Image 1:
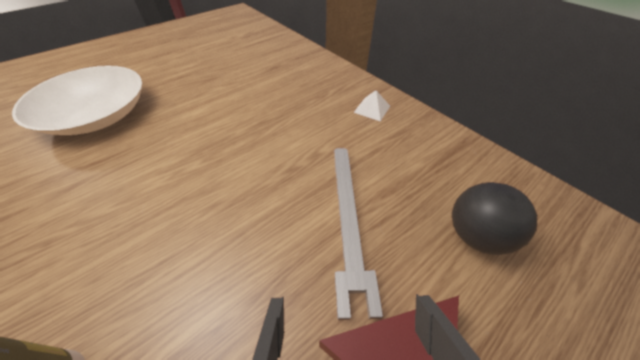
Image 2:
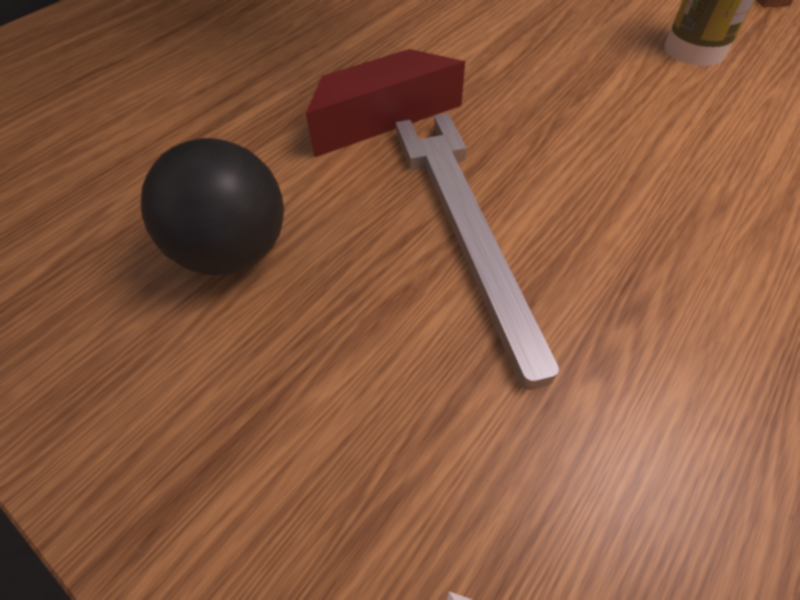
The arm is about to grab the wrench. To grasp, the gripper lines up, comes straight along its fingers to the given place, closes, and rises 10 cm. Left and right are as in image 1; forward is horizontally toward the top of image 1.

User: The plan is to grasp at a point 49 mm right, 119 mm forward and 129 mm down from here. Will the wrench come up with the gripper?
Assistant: No.
